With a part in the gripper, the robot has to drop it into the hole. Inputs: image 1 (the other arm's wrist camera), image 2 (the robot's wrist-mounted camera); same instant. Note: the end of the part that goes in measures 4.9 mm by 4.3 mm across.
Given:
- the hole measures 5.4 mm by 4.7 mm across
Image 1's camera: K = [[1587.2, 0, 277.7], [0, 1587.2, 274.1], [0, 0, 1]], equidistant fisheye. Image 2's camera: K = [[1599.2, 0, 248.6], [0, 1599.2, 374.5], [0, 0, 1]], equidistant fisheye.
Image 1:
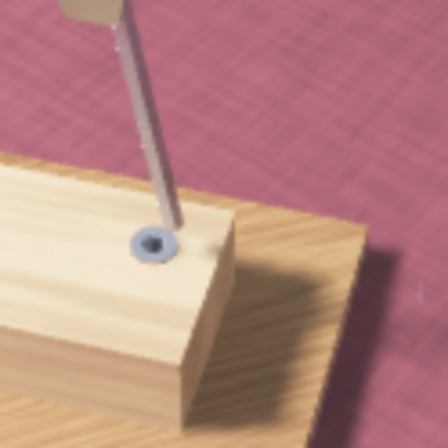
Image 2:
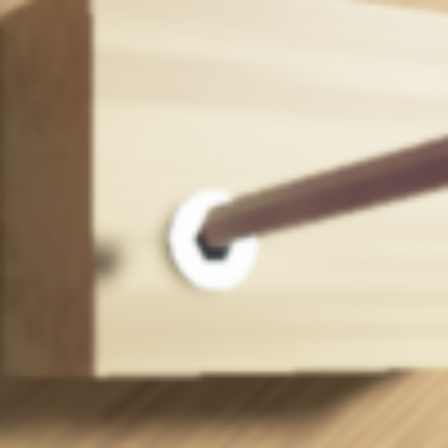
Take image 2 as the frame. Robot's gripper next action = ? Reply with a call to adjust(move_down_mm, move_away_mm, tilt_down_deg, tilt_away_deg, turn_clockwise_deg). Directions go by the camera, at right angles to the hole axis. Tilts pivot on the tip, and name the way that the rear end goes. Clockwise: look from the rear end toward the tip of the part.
adjust(1.4, 4.7, 5, -8, -1)
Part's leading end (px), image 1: (173, 224)
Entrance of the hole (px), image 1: (153, 243)
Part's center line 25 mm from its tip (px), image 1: (154, 145)
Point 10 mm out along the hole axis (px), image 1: (152, 211)
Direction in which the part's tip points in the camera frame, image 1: [0.11, 0.60, 0.79]
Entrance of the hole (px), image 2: (214, 239)
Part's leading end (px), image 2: (215, 226)
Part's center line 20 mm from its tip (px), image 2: (344, 190)
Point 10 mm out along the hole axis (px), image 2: (263, 233)
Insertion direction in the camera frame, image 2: [-0.54, 0.00, 0.84]
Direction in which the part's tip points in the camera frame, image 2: [-0.63, 0.10, 0.77]
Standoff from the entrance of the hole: 8.2 mm
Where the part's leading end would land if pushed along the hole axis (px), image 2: (176, 232)
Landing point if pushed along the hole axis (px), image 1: (174, 250)

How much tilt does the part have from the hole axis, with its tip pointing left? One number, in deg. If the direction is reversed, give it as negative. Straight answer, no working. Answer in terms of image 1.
-8

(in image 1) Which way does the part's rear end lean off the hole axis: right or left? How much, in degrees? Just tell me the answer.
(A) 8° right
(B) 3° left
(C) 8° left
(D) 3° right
C
